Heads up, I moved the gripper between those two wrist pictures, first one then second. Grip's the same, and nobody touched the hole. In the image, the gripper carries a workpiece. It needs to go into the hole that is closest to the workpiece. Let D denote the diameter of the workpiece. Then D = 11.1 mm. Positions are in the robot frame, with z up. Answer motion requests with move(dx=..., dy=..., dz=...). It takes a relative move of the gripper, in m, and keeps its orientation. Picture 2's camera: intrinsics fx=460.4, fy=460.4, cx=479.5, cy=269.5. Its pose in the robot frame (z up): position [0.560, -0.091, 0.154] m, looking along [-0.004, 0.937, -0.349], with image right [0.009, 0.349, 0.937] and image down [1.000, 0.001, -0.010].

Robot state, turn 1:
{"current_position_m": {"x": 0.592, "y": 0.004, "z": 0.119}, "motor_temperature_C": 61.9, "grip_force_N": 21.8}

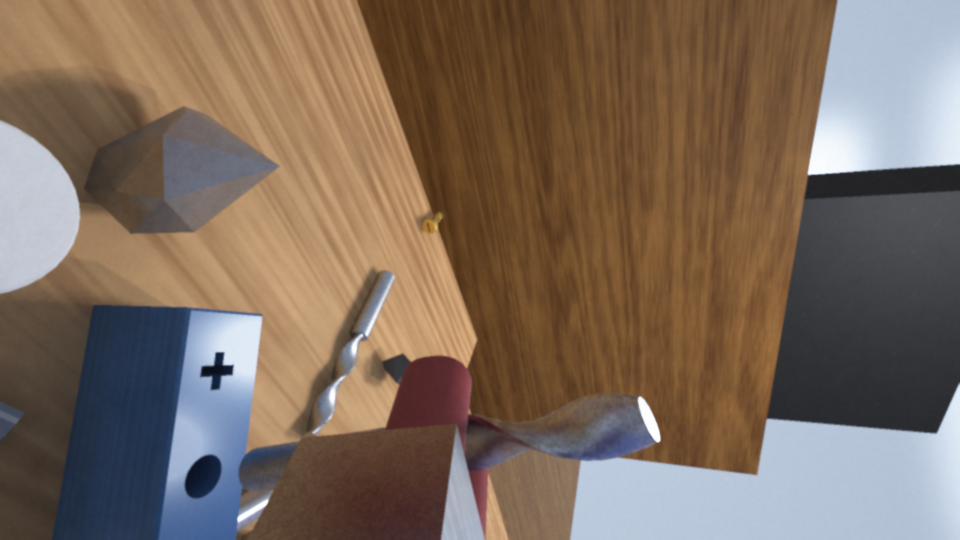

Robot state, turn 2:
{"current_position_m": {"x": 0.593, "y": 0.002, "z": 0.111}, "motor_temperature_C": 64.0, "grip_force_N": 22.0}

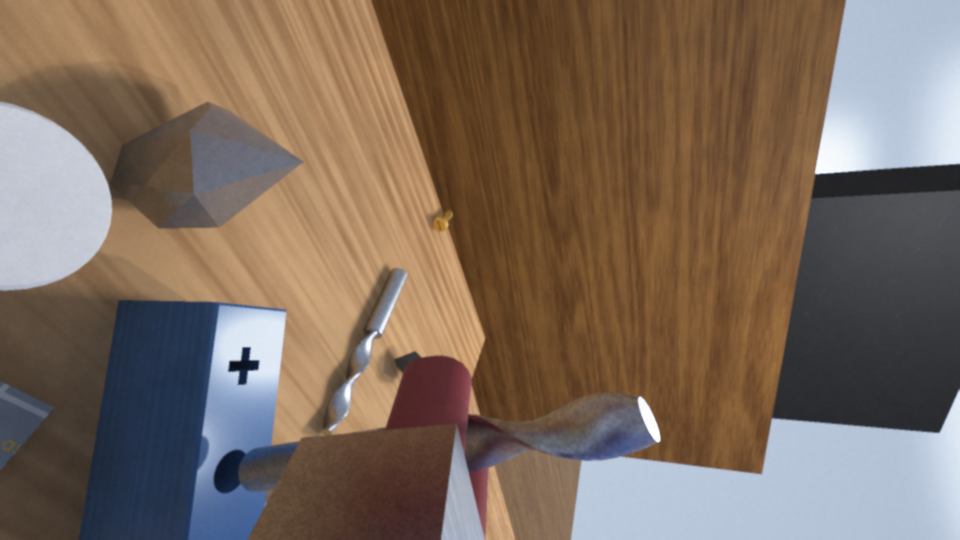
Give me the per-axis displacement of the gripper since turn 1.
{"x": 0.001, "y": -0.002, "z": -0.008}

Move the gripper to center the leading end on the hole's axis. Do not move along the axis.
move(dx=0.003, dy=0.003, dz=0.000)
